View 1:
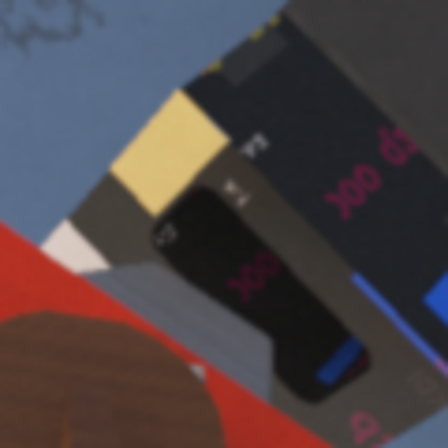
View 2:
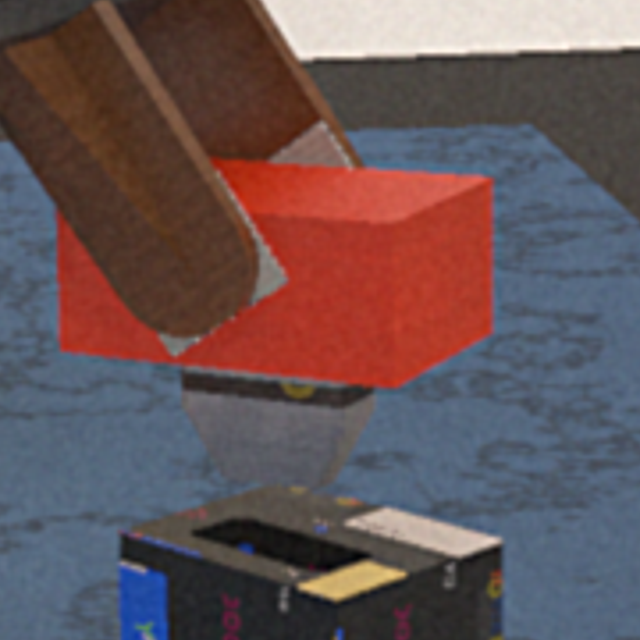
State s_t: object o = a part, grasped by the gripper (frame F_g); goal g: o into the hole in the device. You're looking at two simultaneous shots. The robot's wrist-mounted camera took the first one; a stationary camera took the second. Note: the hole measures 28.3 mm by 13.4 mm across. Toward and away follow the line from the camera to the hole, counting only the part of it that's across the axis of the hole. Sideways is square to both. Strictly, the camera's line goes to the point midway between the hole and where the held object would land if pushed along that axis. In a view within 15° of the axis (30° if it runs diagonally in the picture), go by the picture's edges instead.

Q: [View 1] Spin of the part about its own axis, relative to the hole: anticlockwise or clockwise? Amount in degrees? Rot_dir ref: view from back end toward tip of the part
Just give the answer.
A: 17° anticlockwise
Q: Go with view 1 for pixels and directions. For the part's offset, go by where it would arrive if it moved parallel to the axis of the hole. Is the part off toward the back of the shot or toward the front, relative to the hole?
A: Toward the front
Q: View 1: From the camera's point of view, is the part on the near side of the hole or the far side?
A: The near side.
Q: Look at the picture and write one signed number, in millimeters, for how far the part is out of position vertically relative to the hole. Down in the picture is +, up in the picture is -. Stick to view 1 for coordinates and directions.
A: -2.3 mm
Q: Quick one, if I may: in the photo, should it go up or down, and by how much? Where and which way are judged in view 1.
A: Down, 2.3 mm
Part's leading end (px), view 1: (201, 322)
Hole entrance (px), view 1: (257, 297)
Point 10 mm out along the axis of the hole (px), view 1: (211, 341)
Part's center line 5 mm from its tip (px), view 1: (176, 347)
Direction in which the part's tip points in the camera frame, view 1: [0.64, -0.53, 0.55]
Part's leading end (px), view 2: (278, 478)
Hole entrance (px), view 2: (279, 544)
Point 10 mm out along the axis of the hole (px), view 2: (279, 481)
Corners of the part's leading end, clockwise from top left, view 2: (218, 478), (240, 466), (338, 478), (318, 491)
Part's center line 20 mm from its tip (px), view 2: (276, 350)
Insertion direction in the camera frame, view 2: [0.04, 0.98, 0.18]
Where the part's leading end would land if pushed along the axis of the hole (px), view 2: (279, 551)
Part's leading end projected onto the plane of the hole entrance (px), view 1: (256, 270)
